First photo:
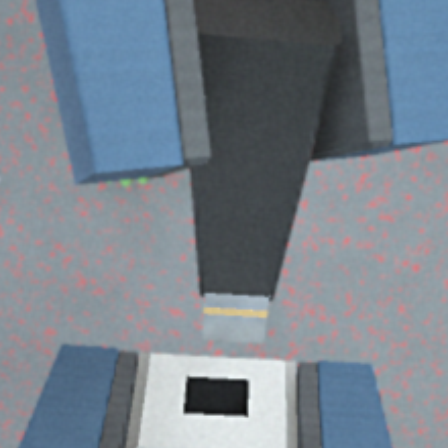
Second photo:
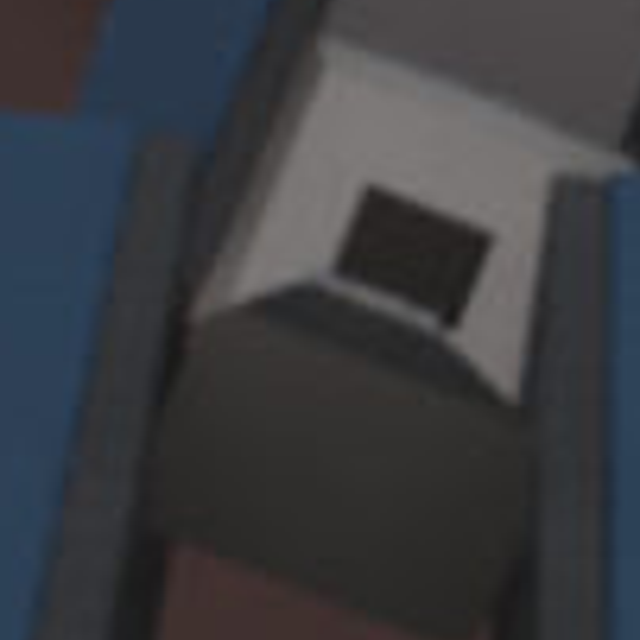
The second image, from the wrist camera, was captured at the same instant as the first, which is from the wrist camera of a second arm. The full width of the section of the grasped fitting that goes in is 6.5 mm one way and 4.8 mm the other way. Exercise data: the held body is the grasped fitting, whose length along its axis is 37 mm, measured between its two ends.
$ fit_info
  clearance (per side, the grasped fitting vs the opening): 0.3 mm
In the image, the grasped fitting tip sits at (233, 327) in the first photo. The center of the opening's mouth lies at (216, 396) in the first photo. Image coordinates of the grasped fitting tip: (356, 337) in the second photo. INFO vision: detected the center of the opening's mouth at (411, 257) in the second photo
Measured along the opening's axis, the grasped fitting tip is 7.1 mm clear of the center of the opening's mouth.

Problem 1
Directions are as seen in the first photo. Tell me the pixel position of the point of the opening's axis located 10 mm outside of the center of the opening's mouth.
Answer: (221, 333)
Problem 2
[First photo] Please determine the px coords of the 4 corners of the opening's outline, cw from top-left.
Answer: (186, 376), (249, 379), (248, 417), (182, 413)
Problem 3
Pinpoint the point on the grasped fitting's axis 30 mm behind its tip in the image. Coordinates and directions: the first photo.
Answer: (254, 85)
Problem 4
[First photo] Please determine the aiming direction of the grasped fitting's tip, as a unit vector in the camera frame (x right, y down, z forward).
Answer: [-0.11, 0.76, 0.64]
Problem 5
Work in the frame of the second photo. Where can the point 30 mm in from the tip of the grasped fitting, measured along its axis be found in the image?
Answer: (345, 445)
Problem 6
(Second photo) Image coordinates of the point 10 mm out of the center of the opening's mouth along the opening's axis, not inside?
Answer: (412, 280)
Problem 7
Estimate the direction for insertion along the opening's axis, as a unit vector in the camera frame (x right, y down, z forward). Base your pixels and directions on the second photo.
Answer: [-0.08, 0.06, 0.99]
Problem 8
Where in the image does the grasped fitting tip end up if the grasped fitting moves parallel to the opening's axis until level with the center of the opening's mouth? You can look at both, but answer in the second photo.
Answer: (358, 318)
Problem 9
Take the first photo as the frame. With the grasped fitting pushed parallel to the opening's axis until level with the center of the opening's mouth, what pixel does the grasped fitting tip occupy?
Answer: (229, 371)
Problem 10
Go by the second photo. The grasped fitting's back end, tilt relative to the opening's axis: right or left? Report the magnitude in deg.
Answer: 0°
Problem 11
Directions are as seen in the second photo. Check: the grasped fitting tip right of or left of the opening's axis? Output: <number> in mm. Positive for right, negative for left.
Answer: -3
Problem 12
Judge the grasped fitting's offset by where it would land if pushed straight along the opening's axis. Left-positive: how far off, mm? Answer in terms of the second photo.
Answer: 3 mm
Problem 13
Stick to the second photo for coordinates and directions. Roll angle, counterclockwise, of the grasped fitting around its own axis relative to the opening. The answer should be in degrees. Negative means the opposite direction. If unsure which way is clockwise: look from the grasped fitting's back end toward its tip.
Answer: 0
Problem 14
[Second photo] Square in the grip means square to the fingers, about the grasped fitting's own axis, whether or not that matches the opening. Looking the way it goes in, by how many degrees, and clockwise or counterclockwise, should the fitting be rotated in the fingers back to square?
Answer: It should be rotated 17° counterclockwise back to square.
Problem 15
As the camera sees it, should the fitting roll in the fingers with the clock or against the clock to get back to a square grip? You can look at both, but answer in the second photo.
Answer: against the clock
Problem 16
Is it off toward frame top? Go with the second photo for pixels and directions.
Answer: No
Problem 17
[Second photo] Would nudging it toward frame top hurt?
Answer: No
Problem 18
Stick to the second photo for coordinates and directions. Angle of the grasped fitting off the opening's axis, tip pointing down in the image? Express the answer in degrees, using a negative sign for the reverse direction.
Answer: 0
